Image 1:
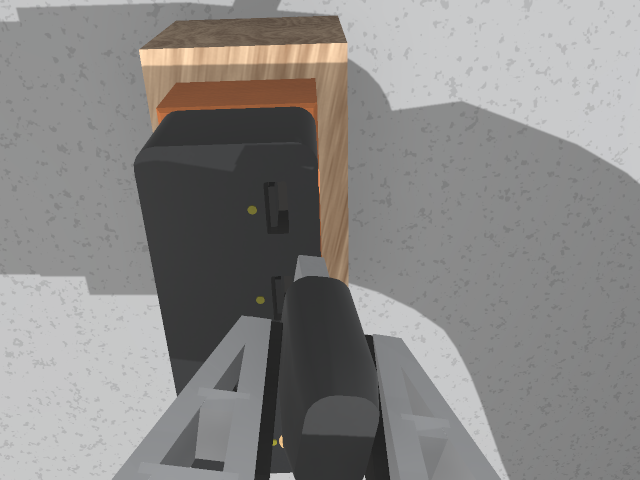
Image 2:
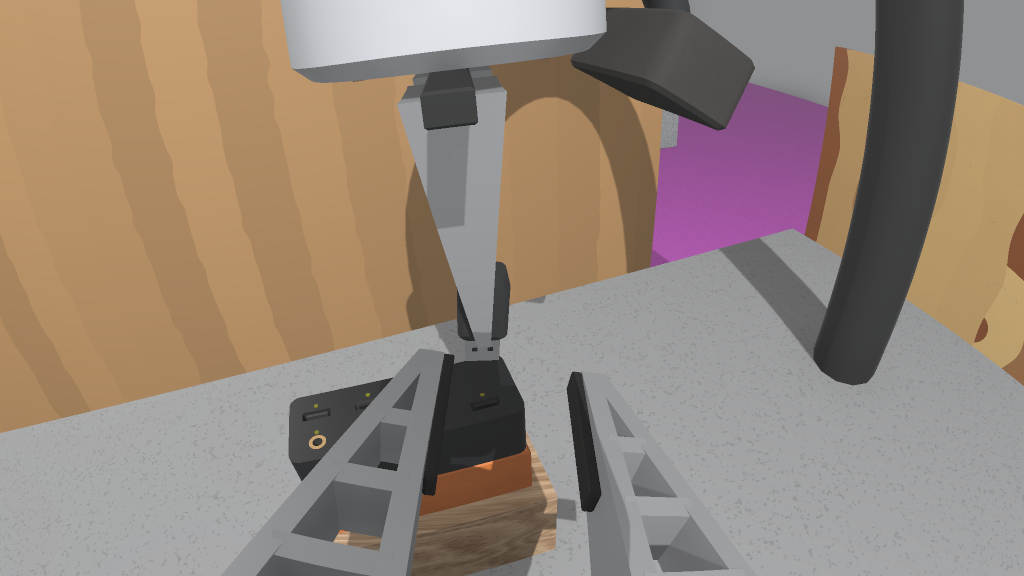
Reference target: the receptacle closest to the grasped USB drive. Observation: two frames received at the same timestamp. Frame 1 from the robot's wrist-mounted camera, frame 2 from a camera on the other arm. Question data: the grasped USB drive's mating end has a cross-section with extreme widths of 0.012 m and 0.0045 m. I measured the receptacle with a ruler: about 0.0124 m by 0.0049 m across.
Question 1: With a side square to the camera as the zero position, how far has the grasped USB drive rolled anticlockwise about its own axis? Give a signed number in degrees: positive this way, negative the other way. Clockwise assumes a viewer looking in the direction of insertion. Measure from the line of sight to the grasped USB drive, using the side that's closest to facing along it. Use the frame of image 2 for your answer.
+5
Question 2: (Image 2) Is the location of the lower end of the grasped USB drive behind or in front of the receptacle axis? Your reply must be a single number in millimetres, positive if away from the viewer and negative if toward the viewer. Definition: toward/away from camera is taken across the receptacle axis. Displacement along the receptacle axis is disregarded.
-6.2
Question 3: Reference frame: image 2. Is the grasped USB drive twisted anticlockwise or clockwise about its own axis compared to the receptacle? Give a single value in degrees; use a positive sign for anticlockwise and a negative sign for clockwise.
-12
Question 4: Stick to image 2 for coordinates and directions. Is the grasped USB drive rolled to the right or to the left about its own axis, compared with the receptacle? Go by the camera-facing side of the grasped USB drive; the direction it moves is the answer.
Left
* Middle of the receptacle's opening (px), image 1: (276, 208)
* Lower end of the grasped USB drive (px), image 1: (305, 287)
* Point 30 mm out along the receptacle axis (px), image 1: (269, 283)
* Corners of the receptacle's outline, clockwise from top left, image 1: (263, 182), (286, 181), (289, 233), (267, 234)
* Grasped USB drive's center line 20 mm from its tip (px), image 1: (318, 354)
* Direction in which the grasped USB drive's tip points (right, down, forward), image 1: [-0.11, -0.40, 0.91]
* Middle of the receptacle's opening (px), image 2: (485, 403)
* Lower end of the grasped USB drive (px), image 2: (481, 356)
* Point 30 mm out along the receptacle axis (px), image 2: (479, 346)
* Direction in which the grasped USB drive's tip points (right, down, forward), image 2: [-0.05, 0.81, 0.59]
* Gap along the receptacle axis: 30.2 mm
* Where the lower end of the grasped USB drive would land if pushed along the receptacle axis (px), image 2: (488, 414)
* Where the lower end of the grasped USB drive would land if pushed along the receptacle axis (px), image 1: (305, 210)
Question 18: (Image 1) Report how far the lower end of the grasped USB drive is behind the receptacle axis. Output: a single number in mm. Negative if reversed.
+0.2
